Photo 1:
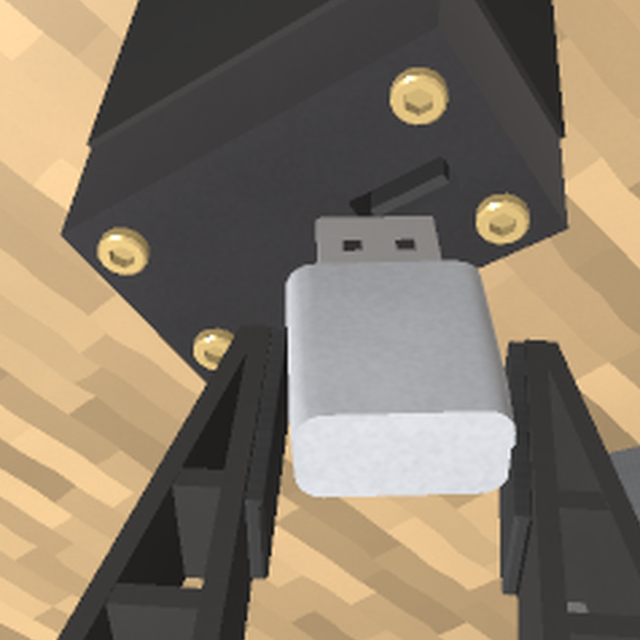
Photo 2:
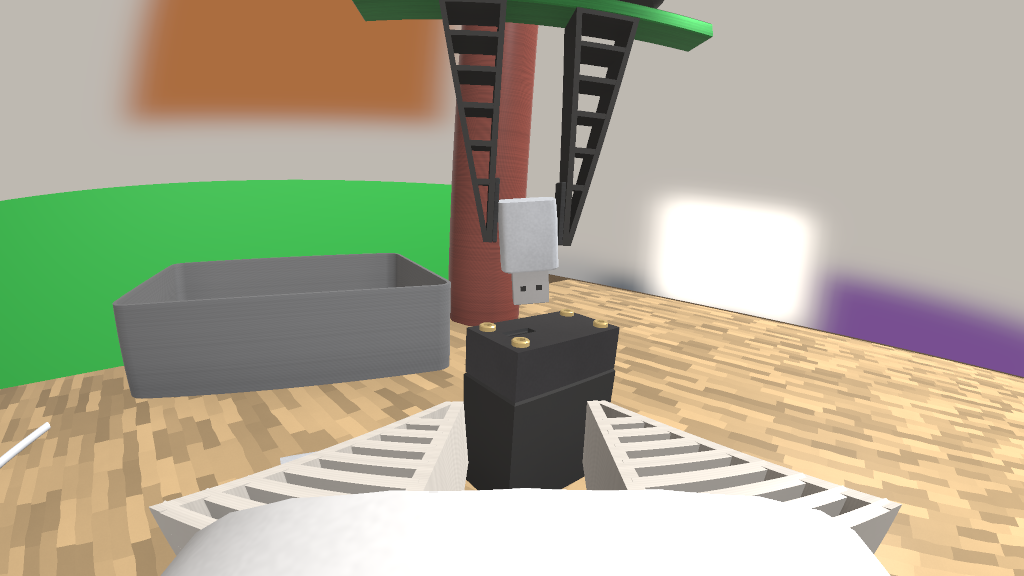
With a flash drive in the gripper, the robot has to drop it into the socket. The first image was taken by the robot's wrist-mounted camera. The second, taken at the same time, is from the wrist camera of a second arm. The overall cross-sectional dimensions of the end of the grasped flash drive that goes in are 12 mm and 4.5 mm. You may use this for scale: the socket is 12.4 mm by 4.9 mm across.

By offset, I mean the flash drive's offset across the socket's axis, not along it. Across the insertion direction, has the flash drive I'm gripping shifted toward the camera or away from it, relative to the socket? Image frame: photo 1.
It has shifted toward the camera.
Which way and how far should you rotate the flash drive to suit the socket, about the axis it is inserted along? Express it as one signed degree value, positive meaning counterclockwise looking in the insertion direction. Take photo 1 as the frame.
+34°
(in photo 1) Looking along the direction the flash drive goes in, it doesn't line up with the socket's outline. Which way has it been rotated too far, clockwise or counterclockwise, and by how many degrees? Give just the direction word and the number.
clockwise 34
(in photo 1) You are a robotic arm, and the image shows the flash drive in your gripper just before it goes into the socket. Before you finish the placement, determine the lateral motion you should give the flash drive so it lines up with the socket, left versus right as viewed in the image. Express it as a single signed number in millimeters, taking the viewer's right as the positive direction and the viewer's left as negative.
+3.0 mm
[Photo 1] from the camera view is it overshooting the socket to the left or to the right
to the left
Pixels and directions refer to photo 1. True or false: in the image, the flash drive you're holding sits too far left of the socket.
True
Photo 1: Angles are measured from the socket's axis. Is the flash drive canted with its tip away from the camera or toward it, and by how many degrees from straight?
Tip away from the camera, 7°
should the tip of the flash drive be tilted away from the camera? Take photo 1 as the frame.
no
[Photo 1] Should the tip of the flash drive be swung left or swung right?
It should be swung right.
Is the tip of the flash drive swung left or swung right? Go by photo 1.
It's swung left.
